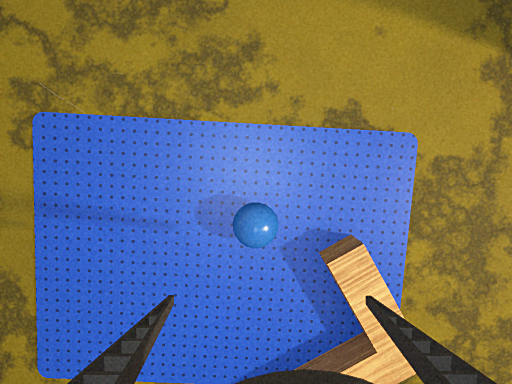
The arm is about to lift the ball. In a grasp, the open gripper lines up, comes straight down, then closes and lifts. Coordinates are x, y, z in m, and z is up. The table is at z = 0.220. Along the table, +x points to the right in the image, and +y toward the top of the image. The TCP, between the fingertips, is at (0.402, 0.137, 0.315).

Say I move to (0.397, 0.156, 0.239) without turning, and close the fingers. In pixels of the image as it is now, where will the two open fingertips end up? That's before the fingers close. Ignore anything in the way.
(192, 227) and (322, 227)

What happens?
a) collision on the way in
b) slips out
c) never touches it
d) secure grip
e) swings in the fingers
d

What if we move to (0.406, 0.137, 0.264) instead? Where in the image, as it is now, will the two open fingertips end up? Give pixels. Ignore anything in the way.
(199, 264) and (343, 265)

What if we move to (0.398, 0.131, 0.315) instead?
(167, 310) and (358, 310)

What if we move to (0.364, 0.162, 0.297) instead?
(110, 240) and (287, 241)

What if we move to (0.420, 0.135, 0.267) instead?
(221, 267) and (366, 268)

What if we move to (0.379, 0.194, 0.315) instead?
(123, 184) and (323, 186)

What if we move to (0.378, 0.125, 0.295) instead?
(140, 303) and (310, 304)

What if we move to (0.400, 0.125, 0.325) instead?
(166, 332) and (369, 332)

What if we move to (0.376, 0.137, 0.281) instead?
(145, 274) and (303, 274)
